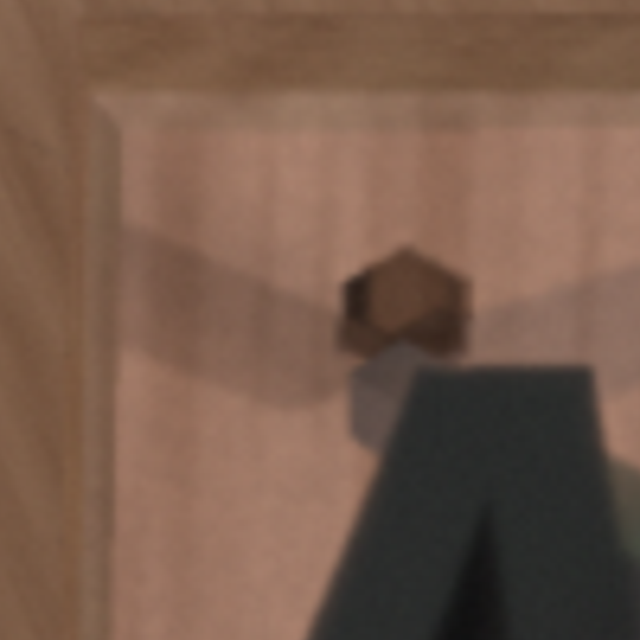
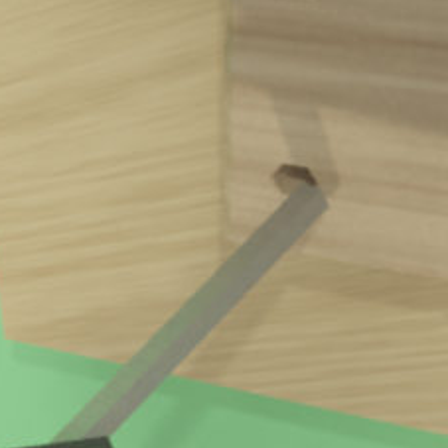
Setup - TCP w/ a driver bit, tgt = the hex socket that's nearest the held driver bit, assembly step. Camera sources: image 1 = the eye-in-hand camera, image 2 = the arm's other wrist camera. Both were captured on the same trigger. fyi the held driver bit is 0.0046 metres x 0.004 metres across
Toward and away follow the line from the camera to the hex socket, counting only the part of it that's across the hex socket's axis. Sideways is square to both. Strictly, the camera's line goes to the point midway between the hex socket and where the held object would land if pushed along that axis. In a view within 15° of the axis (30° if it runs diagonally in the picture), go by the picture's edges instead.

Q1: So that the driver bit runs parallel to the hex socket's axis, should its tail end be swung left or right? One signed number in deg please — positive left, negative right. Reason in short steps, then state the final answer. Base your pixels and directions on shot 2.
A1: Tip at (312, 198)
30 mm back along its center line: (158, 357)
If it were straight, that would be at (229, 379)
The difference has a component of 73.4 px left
At about 9.93 px/mm, that's 73.4 / 9.93 = 7.4 mm
Its tail end leans asin(7.4 / 30) = 14° that way, so its tip points right
So: -14
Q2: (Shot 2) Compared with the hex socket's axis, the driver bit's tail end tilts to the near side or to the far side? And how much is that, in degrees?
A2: Far side, 4 deg
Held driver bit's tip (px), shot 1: (401, 402)
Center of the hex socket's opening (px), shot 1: (402, 317)
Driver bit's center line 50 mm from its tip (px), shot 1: (624, 544)
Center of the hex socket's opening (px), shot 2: (293, 182)
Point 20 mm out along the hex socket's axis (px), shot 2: (239, 296)
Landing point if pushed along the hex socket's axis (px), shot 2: (317, 187)
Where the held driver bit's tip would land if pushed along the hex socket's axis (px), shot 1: (395, 384)
